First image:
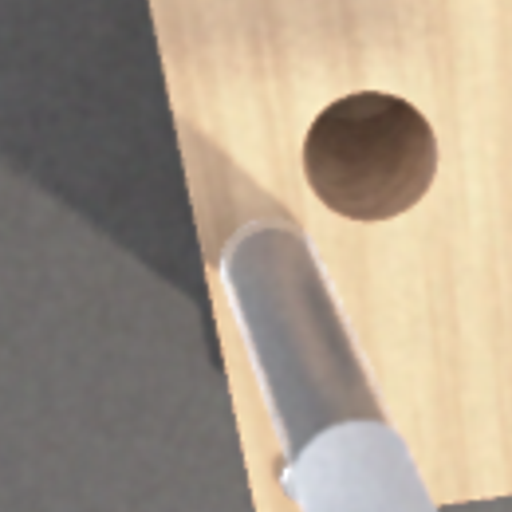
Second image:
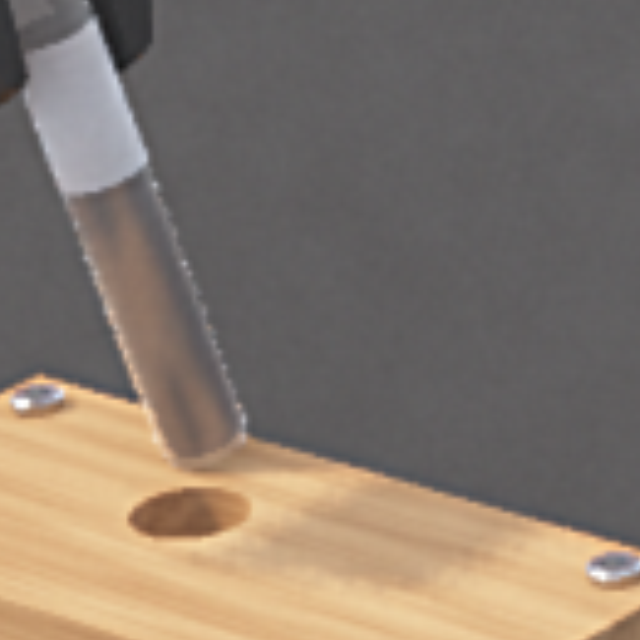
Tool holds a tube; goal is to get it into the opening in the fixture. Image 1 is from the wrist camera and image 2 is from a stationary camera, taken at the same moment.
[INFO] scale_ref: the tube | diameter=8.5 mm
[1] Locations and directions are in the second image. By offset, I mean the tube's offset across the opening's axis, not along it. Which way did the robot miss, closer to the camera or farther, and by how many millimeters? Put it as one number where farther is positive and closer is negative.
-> +12.0 mm

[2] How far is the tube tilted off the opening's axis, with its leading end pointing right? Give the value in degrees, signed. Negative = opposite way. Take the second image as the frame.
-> 14

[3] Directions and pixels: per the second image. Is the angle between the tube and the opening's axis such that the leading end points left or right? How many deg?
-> right, 14°

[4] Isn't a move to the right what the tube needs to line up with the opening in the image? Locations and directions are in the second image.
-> No

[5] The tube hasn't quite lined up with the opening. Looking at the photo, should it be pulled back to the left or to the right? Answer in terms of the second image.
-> It should be pulled back to the left.

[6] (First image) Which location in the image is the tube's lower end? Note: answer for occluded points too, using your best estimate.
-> (266, 257)

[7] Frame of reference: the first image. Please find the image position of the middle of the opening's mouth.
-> (370, 157)

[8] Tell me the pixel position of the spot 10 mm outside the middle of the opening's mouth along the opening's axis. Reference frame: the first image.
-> (378, 202)

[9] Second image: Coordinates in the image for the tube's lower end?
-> (207, 447)

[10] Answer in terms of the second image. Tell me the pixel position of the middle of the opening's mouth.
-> (190, 513)

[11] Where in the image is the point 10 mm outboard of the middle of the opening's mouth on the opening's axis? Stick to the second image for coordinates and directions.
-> (179, 413)

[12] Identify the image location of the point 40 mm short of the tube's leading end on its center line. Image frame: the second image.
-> (64, 71)

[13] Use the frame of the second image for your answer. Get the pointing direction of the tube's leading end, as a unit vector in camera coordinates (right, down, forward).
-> [0.32, 0.90, 0.29]

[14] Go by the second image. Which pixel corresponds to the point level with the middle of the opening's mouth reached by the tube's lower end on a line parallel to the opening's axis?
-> (209, 458)

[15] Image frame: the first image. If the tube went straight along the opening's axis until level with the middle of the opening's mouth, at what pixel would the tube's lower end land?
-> (266, 252)

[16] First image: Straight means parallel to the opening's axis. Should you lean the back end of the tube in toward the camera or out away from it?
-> toward

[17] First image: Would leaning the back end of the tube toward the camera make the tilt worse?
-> No
